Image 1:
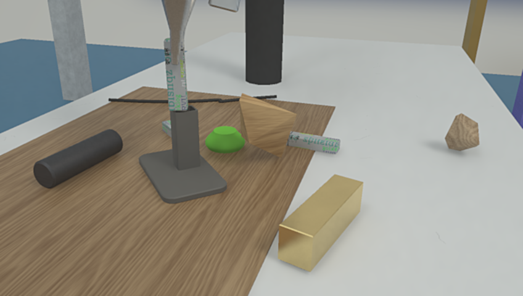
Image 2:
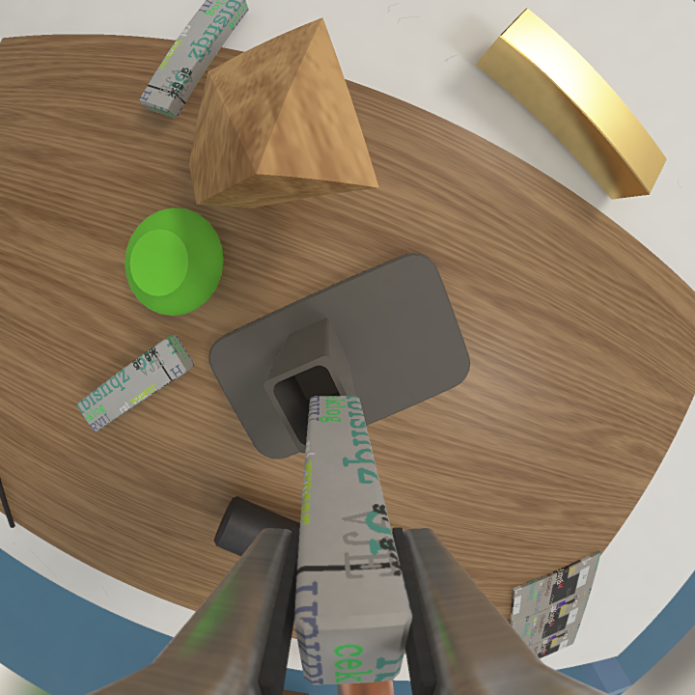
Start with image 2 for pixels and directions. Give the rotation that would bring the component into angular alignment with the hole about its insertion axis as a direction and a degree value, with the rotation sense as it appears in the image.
anticlockwise 24 deg
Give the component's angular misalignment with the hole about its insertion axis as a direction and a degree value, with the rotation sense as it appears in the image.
clockwise 24 deg
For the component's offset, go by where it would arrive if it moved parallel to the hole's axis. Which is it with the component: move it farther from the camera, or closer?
Move it closer to the camera, 3.6 mm.
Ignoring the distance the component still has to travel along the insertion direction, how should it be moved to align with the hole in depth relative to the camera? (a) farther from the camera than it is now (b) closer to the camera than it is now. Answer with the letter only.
b
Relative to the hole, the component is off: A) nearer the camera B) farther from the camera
B
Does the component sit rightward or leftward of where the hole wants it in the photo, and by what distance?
Rightward, 5.4 mm
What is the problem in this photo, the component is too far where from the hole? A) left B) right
B
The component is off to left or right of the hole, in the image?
Right
